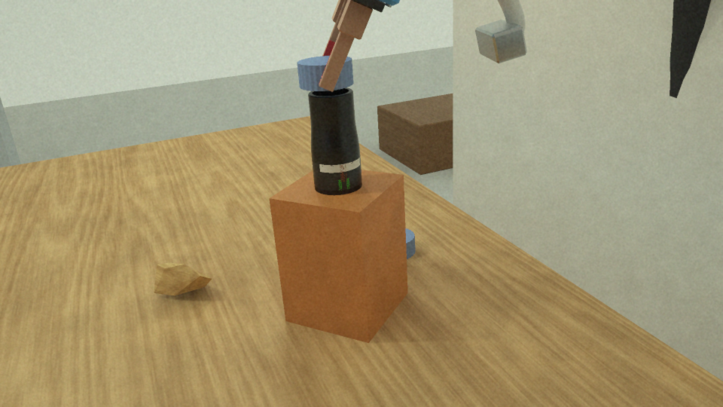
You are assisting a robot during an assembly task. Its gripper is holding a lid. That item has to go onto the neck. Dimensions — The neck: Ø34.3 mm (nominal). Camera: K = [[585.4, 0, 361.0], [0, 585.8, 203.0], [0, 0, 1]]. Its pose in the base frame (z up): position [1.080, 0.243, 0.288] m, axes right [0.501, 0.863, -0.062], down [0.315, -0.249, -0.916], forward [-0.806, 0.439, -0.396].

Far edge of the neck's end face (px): (330, 87)
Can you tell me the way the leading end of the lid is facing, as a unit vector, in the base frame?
[0.00, 0.00, -1.00]
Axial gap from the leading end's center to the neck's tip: 0.5 cm
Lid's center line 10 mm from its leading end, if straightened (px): (325, 71)
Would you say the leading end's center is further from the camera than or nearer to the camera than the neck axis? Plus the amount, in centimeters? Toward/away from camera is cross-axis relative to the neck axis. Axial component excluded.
Can't tell exactly from this view: probably between 0.9 cm nearer and 0.6 cm further. A closer look or another angle would help.
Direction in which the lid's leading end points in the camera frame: [0.06, 0.92, 0.40]
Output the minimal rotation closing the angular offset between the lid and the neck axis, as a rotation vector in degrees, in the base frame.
[0, 0, 0]
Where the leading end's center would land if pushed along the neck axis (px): (327, 91)
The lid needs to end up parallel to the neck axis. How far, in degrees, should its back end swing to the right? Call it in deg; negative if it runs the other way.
0
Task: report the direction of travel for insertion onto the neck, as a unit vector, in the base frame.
[0.00, 0.00, -1.00]
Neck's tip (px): (330, 91)
